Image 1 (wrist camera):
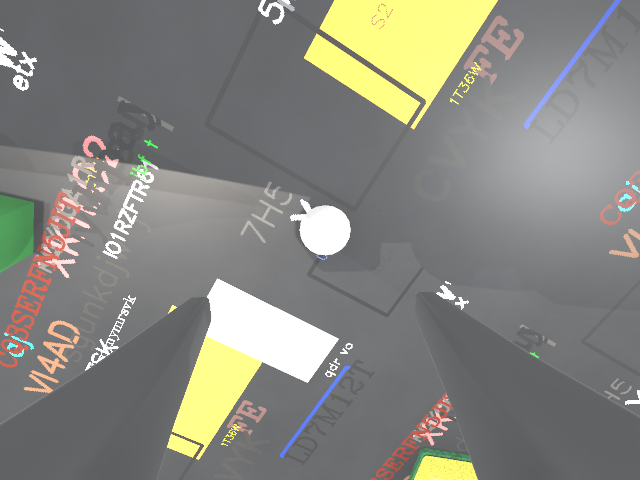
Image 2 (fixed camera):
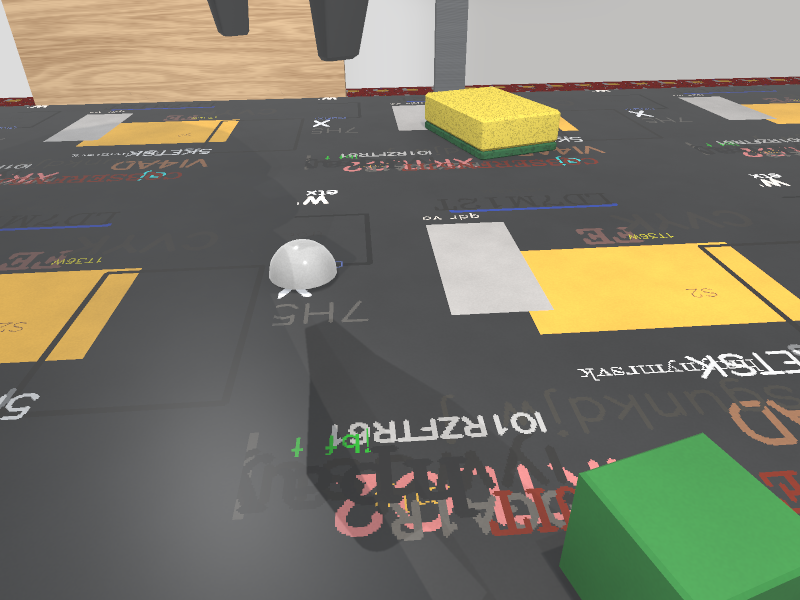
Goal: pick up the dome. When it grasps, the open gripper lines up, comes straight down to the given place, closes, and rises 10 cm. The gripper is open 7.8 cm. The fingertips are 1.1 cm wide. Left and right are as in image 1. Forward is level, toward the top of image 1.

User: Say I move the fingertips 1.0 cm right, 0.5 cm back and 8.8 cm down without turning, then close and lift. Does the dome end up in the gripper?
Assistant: No

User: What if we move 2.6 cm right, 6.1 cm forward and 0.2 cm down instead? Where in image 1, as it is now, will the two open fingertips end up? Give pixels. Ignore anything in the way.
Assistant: (273, 142) and (506, 139)

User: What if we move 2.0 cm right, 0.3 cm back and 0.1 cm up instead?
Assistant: (263, 316) and (466, 312)

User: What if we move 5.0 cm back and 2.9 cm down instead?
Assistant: (233, 367) and (392, 363)
